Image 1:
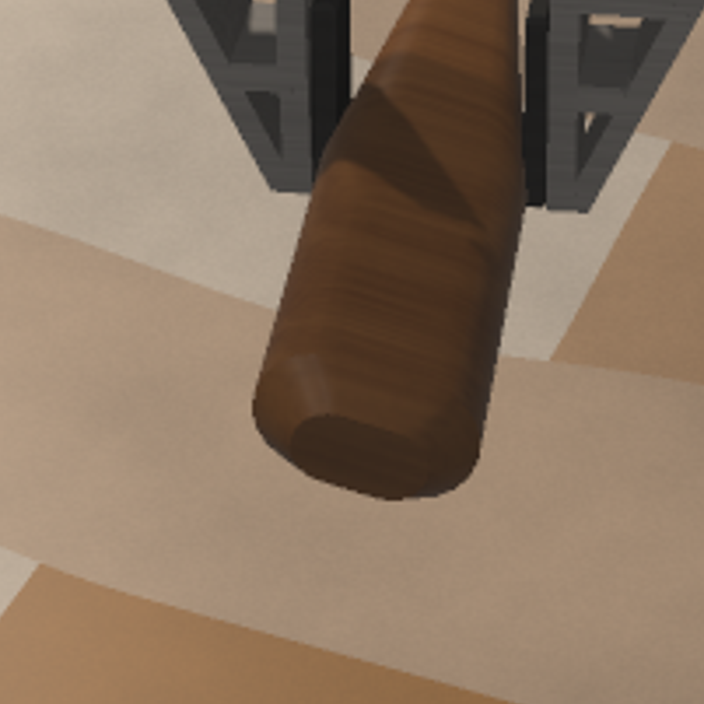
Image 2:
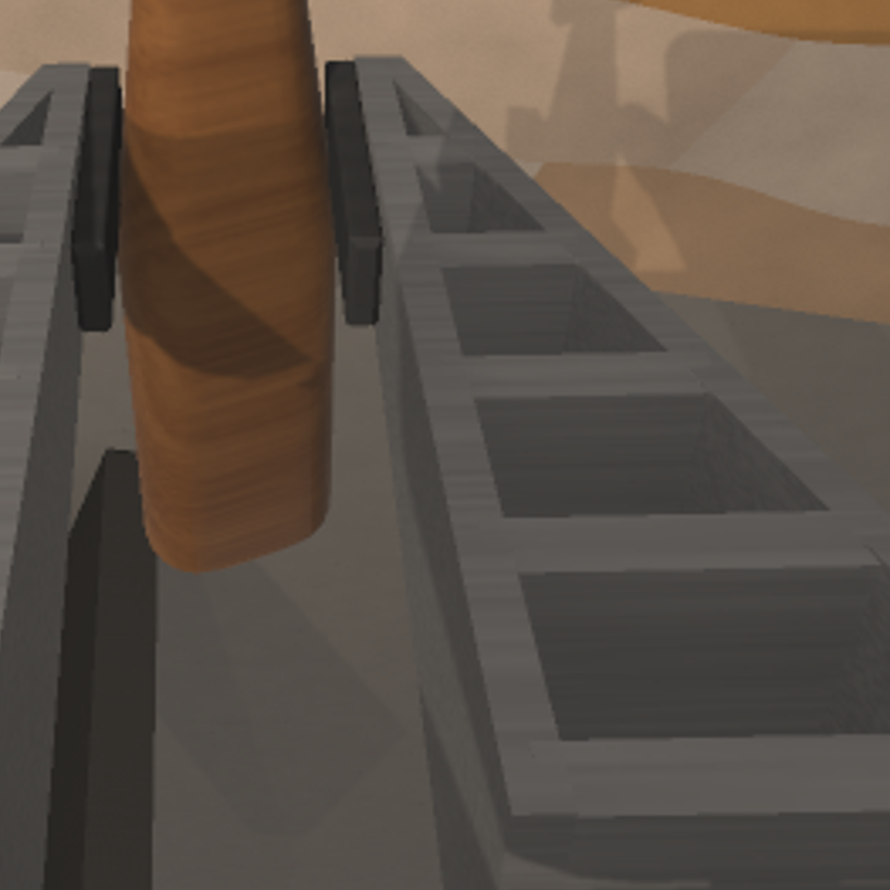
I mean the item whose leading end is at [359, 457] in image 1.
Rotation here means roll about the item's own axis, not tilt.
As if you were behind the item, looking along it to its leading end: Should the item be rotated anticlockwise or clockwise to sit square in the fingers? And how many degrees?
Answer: clockwise, 16°
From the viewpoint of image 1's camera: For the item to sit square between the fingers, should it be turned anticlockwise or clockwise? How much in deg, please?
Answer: anticlockwise, 16°
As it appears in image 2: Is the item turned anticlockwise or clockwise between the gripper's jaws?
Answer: anticlockwise
